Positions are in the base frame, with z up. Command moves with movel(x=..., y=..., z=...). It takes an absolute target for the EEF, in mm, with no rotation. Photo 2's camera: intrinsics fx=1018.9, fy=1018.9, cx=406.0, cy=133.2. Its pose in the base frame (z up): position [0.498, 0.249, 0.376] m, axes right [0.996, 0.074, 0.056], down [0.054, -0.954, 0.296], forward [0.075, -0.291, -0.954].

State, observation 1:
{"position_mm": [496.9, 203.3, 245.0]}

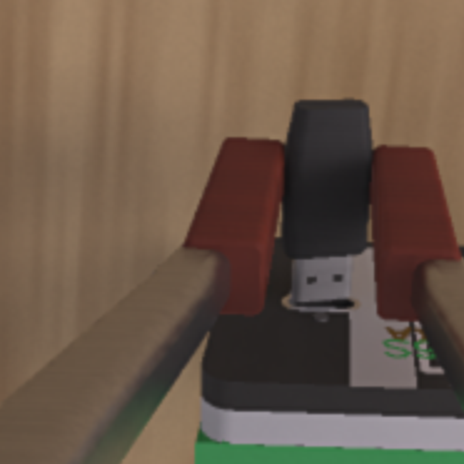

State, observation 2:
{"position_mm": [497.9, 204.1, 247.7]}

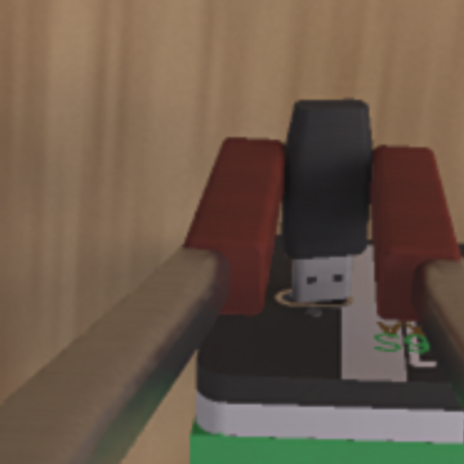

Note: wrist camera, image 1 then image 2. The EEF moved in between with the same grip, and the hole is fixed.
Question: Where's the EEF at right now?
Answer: [497.9, 204.1, 247.7]

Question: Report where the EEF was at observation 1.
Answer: [496.9, 203.3, 245.0]
